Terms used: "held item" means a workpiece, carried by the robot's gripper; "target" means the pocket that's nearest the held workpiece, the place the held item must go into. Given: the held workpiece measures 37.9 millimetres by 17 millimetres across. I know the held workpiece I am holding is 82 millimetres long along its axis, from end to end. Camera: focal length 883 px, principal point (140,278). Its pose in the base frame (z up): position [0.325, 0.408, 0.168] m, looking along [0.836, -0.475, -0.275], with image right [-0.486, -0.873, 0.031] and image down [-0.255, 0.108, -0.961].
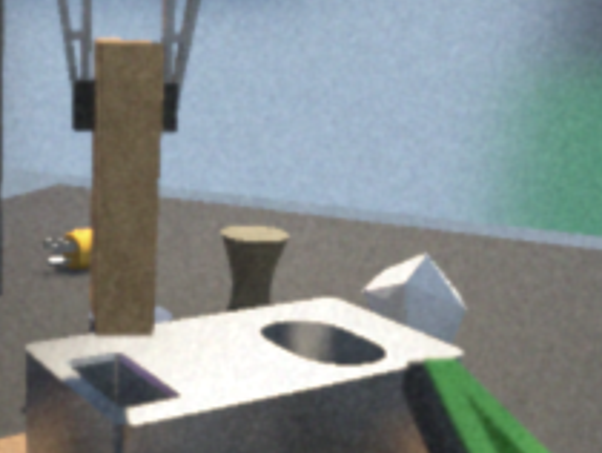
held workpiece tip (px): (119,316)
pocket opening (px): (121,378)
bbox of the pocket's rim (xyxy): [69, 353, 178, 406]
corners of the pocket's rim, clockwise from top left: (69,361), (118,353), (178,395), (125,406)
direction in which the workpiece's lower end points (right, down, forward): [-0.03, 0.96, 0.28]
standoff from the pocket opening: 20.4 mm
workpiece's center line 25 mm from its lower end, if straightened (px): (121,237)
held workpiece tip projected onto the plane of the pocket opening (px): (118,378)
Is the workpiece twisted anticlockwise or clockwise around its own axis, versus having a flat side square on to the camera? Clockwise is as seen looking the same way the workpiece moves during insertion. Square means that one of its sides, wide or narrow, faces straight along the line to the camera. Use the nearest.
anticlockwise
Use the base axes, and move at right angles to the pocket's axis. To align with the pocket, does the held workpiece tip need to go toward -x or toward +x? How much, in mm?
0.4 mm -x
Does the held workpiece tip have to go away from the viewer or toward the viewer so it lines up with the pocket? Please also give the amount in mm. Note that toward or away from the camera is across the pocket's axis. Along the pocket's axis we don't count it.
Unclear from this view: probably between 2.0 mm toward and 8.0 mm away. A closer look or another angle would help.
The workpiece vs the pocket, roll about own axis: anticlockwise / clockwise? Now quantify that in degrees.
23 degrees clockwise
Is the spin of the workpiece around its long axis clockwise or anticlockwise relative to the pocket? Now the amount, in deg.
23 degrees clockwise
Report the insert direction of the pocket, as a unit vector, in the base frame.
[0.00, 0.00, -1.00]
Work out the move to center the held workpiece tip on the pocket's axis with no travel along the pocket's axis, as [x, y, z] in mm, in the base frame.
[-0.4, -1.0, 0.0]
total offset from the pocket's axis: 1.1 mm
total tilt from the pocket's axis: 0 degrees
